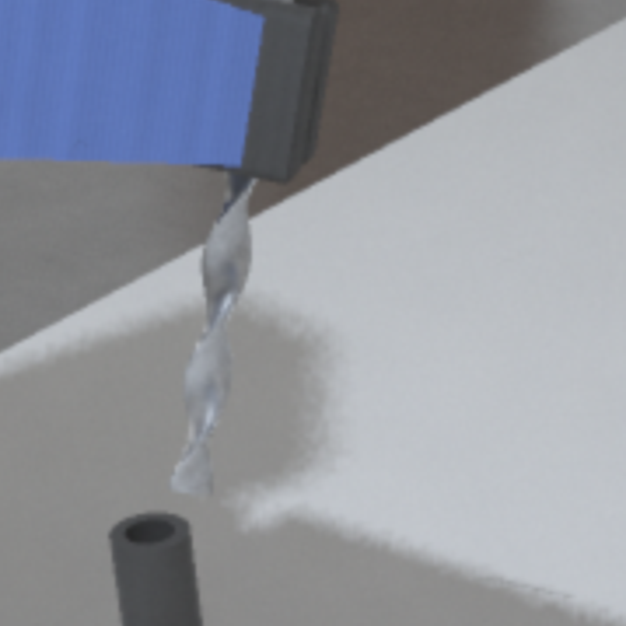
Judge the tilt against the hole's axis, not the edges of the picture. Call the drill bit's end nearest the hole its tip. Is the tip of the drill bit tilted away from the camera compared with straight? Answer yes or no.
no

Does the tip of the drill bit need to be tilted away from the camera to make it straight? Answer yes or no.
yes

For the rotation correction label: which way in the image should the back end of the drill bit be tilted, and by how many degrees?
Left, 16°

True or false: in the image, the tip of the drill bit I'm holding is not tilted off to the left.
False

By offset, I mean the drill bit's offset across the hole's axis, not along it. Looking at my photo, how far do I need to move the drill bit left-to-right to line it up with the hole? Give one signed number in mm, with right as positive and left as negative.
-4 mm
